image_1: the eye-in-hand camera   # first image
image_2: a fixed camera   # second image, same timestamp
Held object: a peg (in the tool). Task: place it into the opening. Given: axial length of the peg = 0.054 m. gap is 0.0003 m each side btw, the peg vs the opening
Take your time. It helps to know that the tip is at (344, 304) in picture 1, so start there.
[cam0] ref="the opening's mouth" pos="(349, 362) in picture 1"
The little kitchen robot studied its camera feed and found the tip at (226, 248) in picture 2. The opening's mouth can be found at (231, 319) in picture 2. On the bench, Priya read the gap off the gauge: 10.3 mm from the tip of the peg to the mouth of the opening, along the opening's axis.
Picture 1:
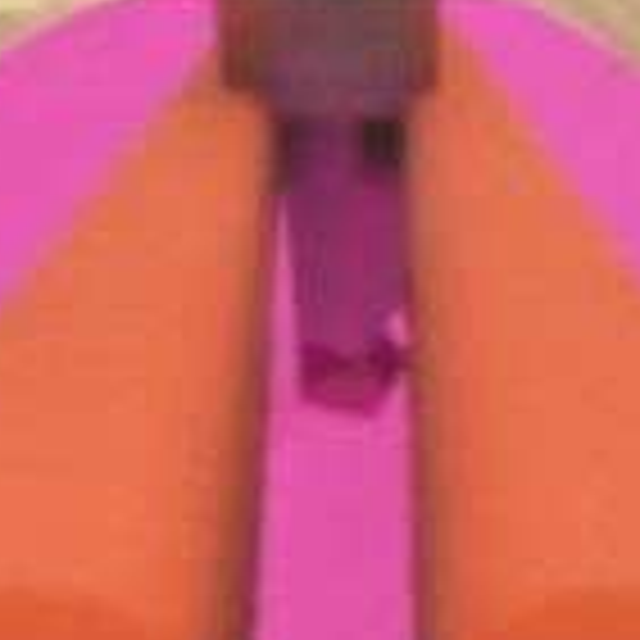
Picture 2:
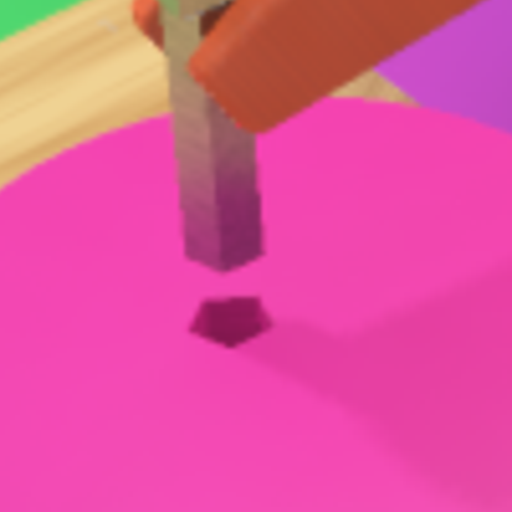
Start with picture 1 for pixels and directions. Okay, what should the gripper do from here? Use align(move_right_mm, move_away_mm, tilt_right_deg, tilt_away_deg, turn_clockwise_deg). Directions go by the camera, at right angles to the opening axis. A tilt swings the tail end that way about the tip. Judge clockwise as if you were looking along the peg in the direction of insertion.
align(0.3, 0.0, 1, -1, -4)
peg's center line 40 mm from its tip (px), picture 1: (331, 6)
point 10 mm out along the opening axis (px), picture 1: (348, 305)
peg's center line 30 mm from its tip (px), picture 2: (206, 29)
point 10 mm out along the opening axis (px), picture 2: (225, 248)
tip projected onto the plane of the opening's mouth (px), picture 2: (232, 320)
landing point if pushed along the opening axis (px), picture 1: (346, 362)
